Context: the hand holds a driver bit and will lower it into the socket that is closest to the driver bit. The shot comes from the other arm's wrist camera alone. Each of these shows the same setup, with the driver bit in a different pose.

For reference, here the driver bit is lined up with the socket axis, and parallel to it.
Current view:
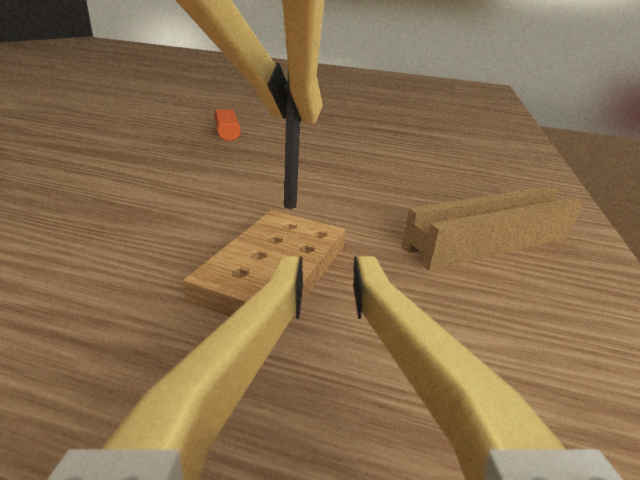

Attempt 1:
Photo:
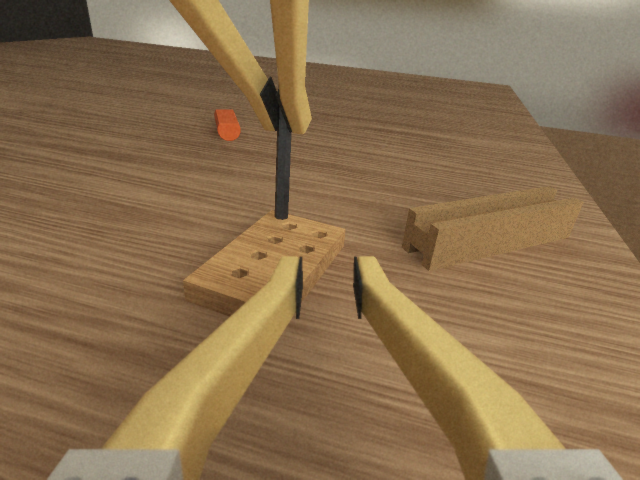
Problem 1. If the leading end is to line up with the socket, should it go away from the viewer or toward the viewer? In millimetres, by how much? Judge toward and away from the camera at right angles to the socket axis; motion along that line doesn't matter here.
Toward, 2.1 mm
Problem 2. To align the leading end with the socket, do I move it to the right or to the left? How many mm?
Right, 4.7 mm
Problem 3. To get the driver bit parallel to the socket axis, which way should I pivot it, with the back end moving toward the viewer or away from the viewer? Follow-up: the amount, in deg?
Toward, 11°
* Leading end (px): [281, 218]
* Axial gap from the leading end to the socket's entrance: 3.6 mm

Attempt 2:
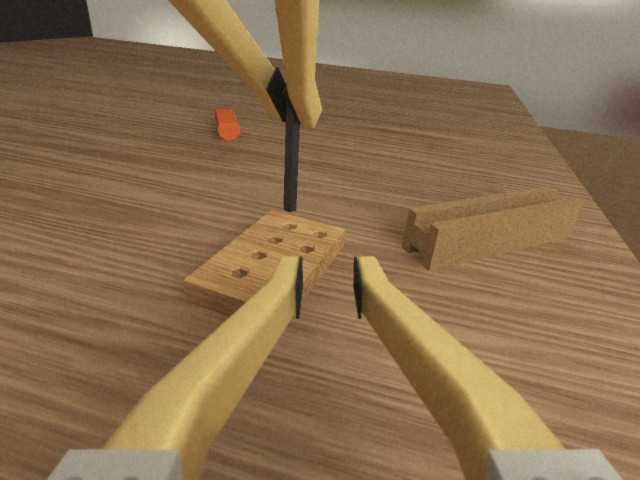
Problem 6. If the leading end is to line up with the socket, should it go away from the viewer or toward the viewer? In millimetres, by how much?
0.0 mm
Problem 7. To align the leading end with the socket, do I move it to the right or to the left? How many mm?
Right, 0.1 mm
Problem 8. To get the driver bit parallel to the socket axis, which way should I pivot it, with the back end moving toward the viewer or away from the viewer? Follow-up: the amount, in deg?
0°
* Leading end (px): [289, 209]
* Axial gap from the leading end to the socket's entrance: 10.2 mm

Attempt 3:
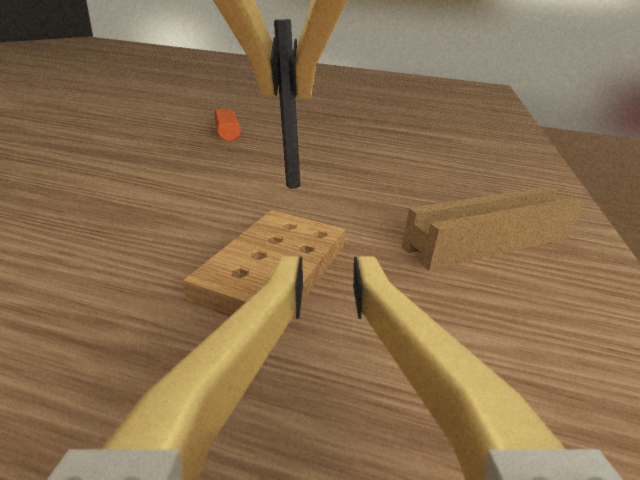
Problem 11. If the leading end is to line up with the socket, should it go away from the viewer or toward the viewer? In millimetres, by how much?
Toward, 3.4 mm
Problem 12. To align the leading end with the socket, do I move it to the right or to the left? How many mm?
Left, 1.5 mm
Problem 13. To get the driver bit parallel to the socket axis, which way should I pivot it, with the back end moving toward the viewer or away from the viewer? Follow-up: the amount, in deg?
Toward, 2°
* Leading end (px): [293, 186]
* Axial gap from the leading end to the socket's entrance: 22.4 mm

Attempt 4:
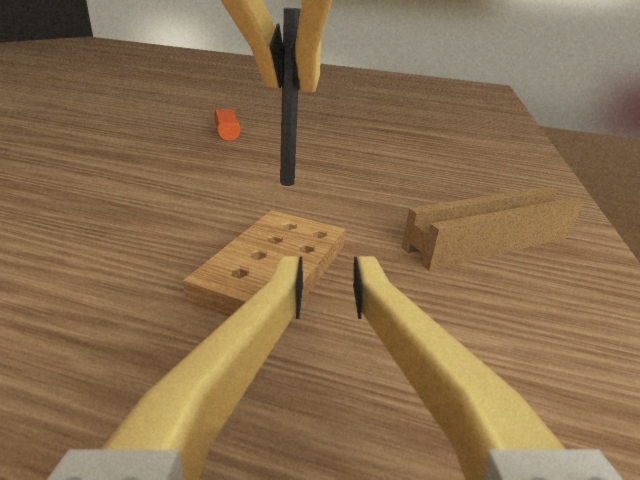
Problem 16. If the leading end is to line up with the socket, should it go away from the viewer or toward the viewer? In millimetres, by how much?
Away, 3.7 mm
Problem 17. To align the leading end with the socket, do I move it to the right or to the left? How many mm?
Right, 1.9 mm
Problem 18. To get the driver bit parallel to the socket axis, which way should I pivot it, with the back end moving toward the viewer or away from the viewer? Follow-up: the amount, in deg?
0°
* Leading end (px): [287, 183]
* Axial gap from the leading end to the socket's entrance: 27.1 mm

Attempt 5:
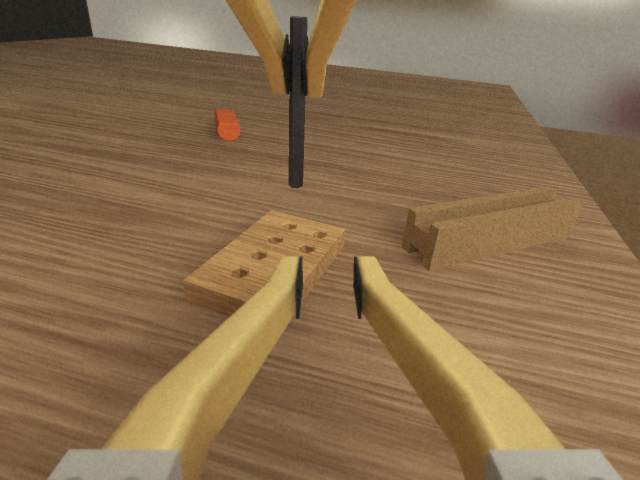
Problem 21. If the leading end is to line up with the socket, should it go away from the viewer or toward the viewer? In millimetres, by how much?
Toward, 1.3 mm
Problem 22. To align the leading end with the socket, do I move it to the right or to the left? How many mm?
Left, 2.7 mm
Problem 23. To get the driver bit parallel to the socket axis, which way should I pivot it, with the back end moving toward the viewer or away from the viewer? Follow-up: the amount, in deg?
Toward, 1°
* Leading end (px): [295, 186]
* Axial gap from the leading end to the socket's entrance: 23.8 mm

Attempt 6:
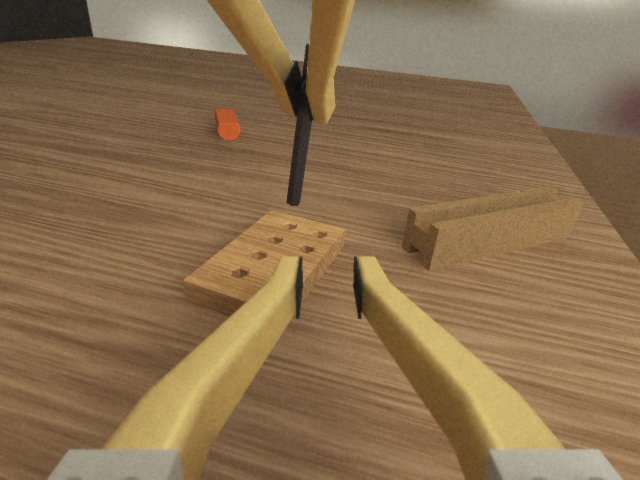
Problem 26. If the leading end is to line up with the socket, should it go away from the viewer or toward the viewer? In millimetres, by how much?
Toward, 0.4 mm
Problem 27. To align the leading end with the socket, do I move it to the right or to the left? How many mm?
Left, 1.7 mm
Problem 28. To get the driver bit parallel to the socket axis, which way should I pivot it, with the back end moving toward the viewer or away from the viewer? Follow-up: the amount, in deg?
Away, 3°
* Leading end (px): [293, 203]
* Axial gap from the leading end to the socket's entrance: 13.9 mm

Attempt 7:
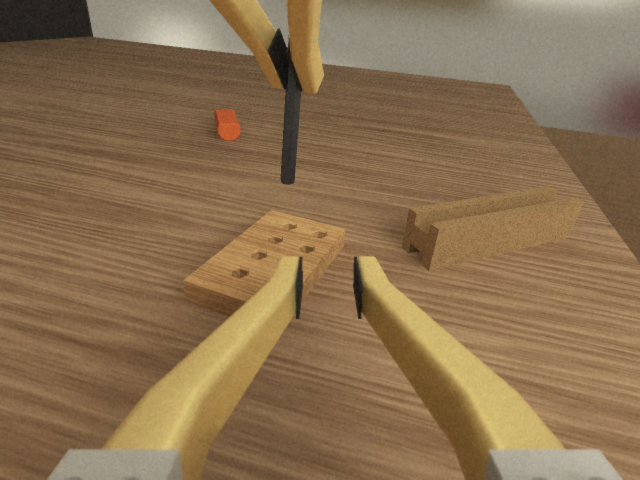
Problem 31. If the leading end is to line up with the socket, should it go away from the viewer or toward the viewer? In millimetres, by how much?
Toward, 0.8 mm
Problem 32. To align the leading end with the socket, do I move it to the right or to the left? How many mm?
Right, 1.9 mm
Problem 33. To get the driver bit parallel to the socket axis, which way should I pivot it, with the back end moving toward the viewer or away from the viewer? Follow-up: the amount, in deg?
Toward, 2°
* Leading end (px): [287, 182]
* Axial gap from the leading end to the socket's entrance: 25.9 mm
